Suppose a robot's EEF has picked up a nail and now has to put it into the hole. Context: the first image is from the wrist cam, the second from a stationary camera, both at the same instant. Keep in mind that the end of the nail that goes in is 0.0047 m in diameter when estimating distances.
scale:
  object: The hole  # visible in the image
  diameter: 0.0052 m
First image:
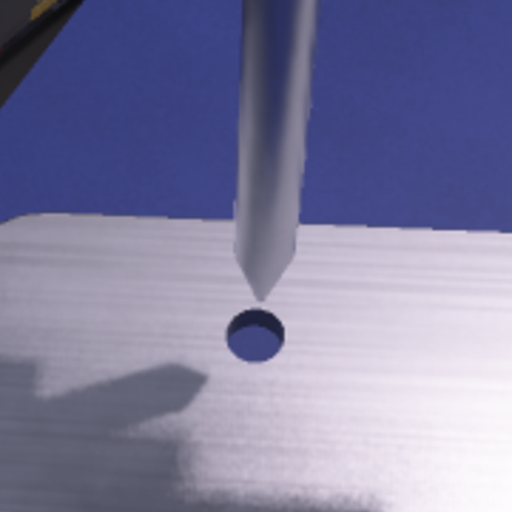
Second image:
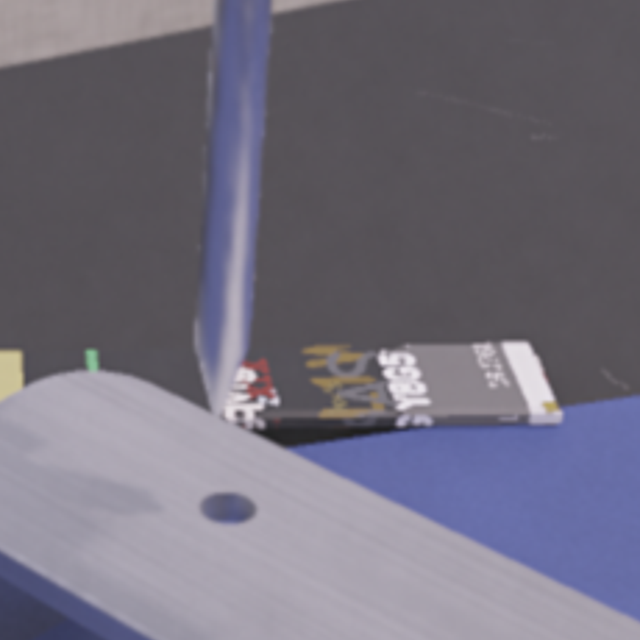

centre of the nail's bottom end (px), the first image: [261, 298]
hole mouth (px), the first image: [255, 335]
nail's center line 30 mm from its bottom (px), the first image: [279, 33]
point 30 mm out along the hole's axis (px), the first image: [278, 130]
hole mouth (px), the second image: [228, 508]
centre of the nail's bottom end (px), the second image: [217, 414]
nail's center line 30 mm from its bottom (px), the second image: [237, 89]
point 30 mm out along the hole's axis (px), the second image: [243, 207]
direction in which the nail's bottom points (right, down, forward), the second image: [-0.01, 0.91, 0.42]
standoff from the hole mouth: 10.7 mm
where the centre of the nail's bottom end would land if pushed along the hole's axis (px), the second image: [212, 517]
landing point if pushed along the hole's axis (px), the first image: [254, 358]

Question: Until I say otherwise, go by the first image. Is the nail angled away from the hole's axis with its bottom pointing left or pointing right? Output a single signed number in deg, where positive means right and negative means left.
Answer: 1

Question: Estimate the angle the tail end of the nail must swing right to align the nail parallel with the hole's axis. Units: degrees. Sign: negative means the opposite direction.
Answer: 1

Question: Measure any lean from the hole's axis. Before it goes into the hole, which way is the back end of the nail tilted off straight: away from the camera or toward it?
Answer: The back end is tilted 3° away from the camera.

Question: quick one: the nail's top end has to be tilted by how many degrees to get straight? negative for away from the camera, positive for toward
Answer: +3°

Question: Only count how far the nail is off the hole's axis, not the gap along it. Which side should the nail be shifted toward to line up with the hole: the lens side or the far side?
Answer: the far side

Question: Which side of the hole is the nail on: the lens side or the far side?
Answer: the lens side

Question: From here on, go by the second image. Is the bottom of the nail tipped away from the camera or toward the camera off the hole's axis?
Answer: toward

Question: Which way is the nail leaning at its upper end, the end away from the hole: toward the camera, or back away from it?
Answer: Back away from it

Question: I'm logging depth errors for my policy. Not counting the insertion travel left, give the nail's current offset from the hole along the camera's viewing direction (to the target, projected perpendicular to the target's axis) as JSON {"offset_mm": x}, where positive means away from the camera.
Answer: {"offset_mm": -1.7}

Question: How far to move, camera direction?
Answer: 1.7 mm away from the camera.
